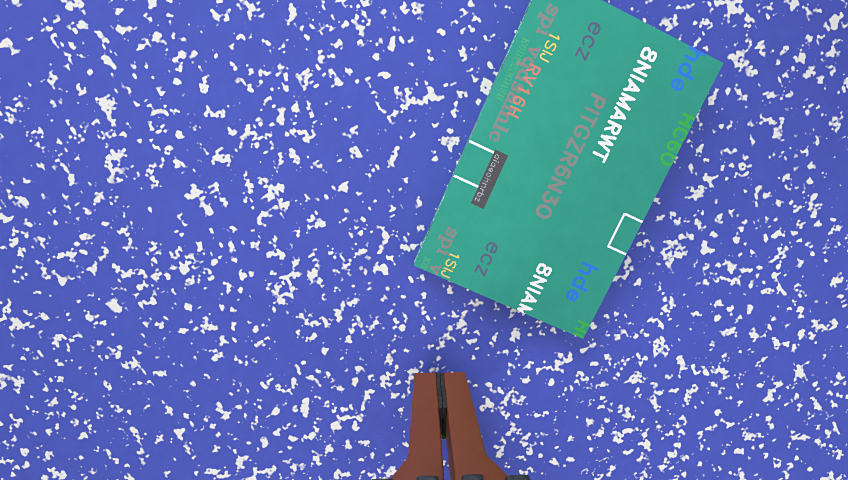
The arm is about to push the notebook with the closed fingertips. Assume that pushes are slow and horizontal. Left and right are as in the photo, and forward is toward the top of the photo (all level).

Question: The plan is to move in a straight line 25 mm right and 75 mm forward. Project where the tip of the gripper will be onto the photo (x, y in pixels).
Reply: [496, 226]

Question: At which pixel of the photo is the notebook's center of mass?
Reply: [559, 168]

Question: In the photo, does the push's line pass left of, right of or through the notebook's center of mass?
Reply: Left of it

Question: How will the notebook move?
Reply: It slides, and turns clockwise by about 5° (seen from above).
